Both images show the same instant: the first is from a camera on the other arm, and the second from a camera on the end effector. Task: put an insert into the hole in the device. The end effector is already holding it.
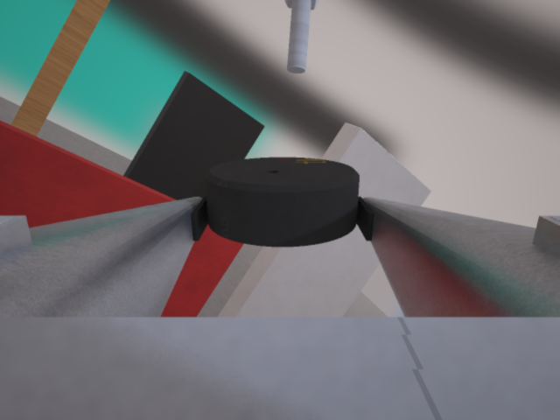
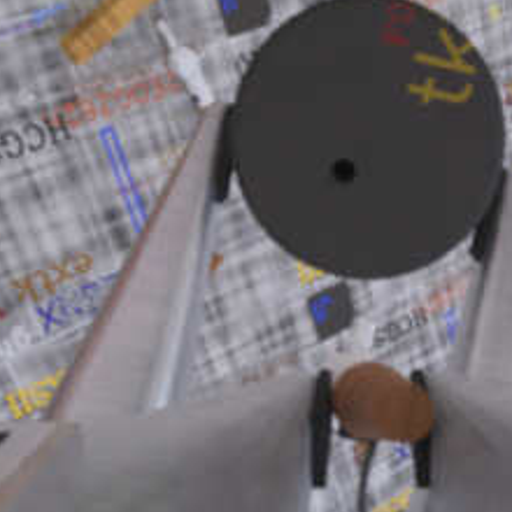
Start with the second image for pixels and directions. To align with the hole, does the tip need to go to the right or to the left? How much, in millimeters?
1 mm right
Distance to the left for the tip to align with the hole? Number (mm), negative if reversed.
-1
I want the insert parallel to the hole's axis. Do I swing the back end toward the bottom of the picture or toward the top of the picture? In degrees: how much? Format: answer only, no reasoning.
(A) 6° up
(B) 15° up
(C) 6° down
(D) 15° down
D
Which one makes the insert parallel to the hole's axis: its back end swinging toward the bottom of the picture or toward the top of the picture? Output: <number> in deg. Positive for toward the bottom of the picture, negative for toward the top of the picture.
+15
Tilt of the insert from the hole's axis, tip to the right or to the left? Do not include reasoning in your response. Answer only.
Left
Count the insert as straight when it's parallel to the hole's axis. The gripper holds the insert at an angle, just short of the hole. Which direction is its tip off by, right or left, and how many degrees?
Left, 8 degrees
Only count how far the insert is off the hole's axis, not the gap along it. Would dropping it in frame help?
No
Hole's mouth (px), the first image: [271, 171]
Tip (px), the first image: [296, 70]
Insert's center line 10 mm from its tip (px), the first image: [300, 17]
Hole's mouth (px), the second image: [343, 171]
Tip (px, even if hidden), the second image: [335, 387]
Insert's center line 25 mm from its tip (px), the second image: [355, 394]
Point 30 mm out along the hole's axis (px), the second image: [337, 188]
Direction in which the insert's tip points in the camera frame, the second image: [-0.14, -0.08, 0.99]
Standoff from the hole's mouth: 26 mm
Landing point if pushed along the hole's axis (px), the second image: [340, 345]
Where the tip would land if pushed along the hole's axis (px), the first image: [294, 199]
